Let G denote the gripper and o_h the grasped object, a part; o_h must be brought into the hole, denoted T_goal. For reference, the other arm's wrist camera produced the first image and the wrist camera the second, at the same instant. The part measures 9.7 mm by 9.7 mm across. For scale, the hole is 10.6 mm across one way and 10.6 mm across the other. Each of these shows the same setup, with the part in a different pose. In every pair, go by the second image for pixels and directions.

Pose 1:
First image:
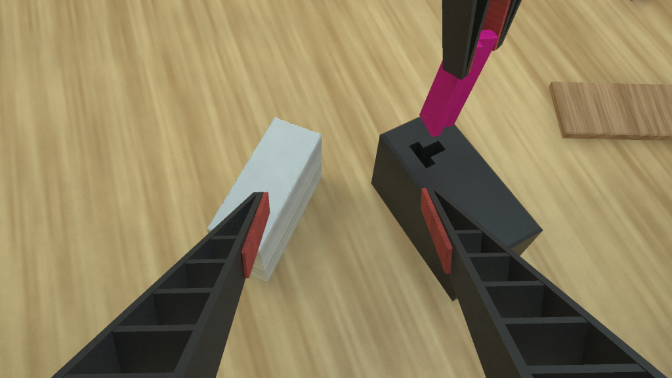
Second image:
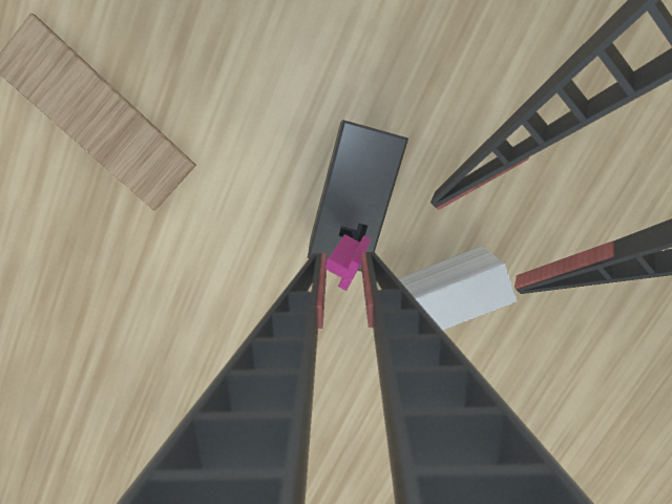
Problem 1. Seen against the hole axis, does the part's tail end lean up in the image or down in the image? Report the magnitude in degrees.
1 degree up

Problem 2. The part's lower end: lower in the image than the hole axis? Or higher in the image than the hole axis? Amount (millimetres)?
0 mm

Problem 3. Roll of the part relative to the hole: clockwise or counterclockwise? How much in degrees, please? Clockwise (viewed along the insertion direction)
11 degrees clockwise

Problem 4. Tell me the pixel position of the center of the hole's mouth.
(352, 234)

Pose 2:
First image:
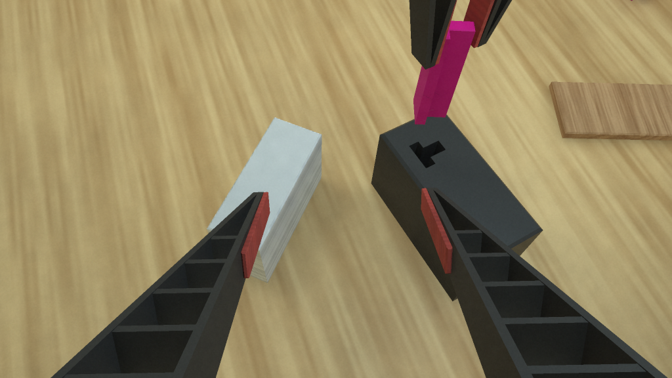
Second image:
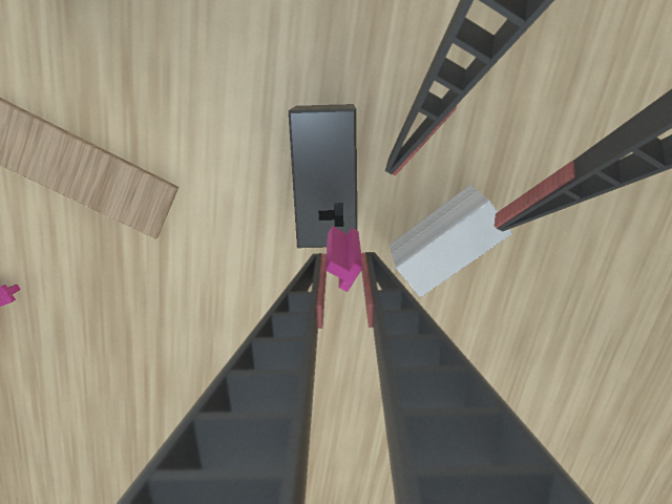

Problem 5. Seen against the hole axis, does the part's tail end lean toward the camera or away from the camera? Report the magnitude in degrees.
0 degrees

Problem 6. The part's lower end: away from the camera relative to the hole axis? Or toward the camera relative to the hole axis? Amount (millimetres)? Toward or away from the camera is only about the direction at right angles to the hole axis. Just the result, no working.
1 mm away

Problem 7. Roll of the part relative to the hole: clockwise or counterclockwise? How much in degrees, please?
31 degrees clockwise

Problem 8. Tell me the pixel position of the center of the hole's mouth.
(330, 215)

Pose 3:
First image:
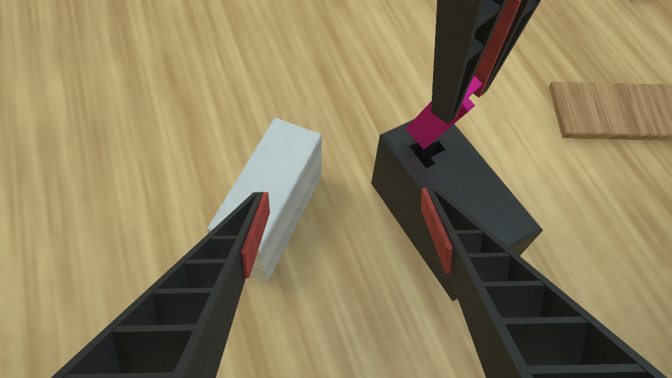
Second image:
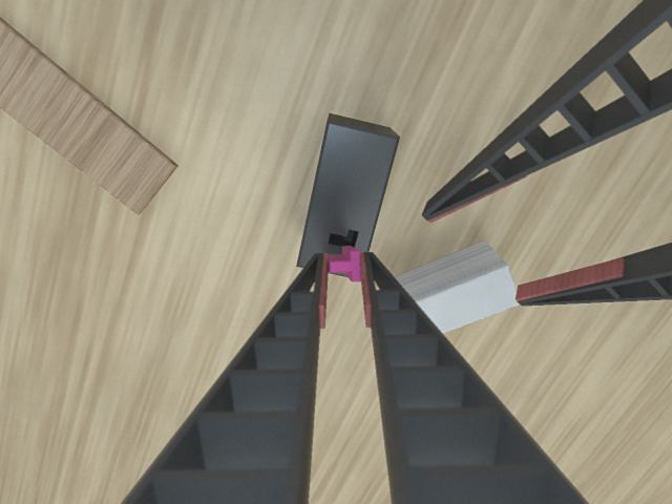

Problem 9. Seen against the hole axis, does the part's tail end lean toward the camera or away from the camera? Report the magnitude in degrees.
18 degrees toward

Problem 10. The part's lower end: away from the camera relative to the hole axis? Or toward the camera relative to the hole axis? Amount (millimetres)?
6 mm away

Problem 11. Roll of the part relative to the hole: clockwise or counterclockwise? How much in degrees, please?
14 degrees counterclockwise

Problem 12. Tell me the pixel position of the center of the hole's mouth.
(342, 241)

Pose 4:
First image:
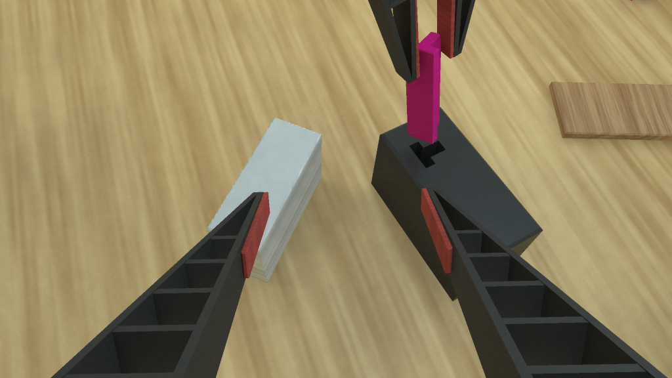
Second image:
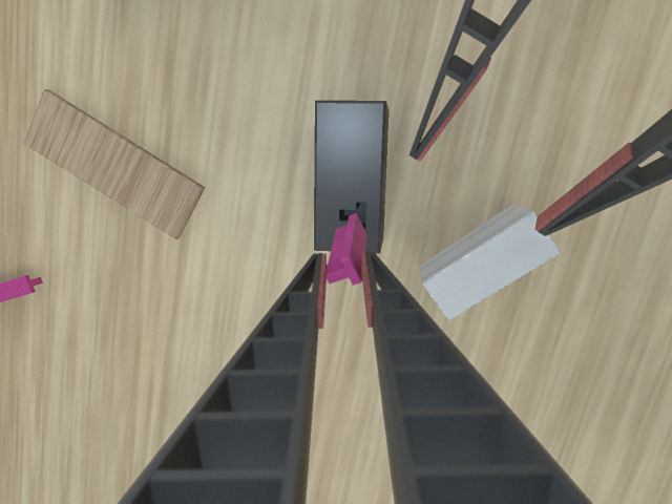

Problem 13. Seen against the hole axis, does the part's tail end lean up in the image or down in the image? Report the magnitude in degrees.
15 degrees down

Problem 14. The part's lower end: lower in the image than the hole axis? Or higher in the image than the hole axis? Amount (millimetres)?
4 mm lower

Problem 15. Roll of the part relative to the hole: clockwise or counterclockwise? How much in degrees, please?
23 degrees counterclockwise

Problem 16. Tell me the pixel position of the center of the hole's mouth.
(352, 215)

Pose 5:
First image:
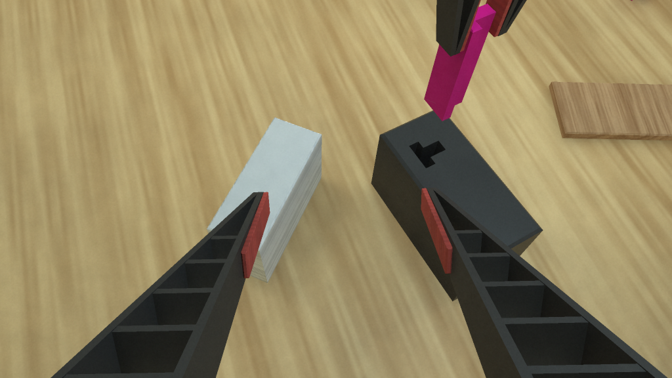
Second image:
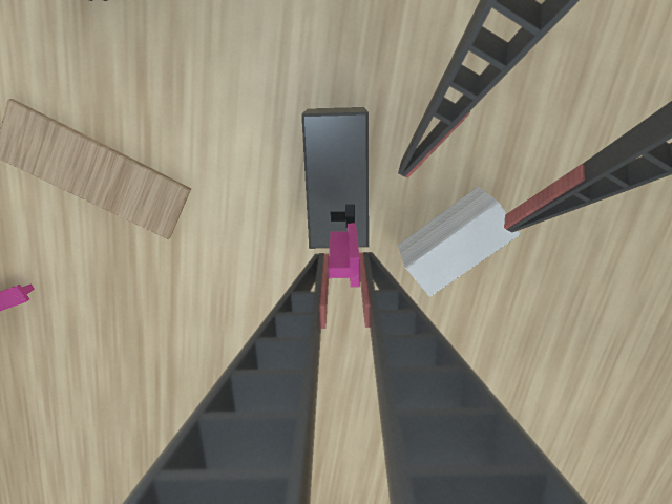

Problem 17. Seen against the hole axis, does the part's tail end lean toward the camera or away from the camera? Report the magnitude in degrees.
0 degrees

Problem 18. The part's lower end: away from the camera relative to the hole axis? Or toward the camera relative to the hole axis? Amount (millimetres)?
0 mm

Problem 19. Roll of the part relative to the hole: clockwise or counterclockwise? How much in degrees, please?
0 degrees

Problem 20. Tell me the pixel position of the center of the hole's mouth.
(342, 216)
